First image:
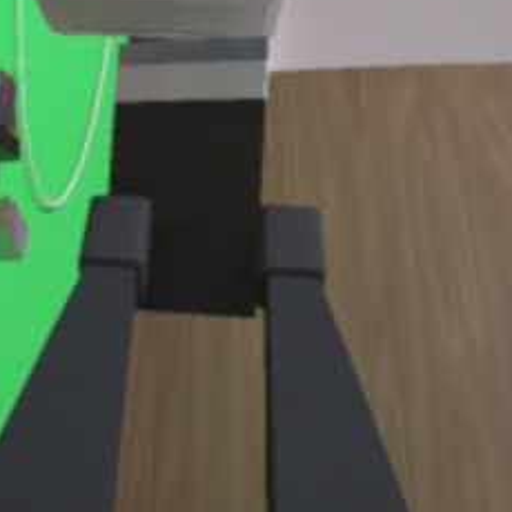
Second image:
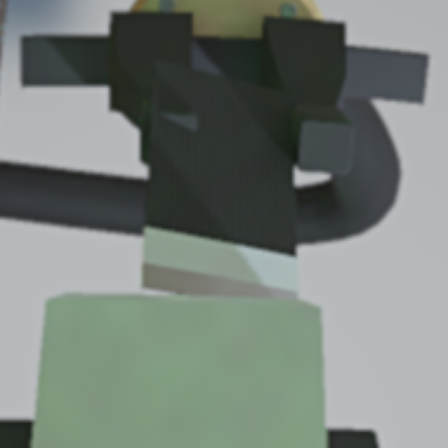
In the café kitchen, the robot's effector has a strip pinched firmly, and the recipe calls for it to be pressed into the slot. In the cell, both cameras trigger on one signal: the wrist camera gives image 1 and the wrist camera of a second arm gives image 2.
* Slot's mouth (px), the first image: (152,32)
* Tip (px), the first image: (191,39)
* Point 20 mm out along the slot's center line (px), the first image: (143,149)
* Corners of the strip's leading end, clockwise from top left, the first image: (121,42), (265,36), (266,37), (122,43)
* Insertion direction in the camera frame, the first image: [0.05, -1.00, 0.08]
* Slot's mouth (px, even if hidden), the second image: (178,303)
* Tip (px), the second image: (222,301)
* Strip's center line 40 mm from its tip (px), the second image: (224,92)
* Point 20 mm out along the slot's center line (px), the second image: (182,192)
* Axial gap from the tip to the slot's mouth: 2.0 mm
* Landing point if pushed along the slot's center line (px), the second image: (222,313)
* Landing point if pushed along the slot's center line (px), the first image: (192,27)
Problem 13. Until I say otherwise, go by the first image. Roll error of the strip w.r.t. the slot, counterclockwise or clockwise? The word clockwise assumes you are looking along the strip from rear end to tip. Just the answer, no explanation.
Counterclockwise
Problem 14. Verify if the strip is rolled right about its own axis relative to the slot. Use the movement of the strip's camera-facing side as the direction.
No
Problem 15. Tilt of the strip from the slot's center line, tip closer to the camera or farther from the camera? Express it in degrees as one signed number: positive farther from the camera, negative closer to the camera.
-4
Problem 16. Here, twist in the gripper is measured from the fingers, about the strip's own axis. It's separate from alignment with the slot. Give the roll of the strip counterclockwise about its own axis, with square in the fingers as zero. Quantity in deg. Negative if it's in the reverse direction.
19
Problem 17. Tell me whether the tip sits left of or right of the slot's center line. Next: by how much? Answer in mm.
Right, 6.4 mm
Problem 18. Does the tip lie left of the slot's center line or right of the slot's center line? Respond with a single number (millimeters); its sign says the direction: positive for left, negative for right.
-6.4
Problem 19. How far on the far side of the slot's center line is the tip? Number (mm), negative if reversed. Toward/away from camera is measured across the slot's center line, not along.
-3.1
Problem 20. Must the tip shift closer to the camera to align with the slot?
No
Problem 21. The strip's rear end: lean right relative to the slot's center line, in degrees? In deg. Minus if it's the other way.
0
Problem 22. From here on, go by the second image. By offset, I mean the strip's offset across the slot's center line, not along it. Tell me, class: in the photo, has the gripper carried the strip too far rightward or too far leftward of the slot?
It has carried it too far rightward.
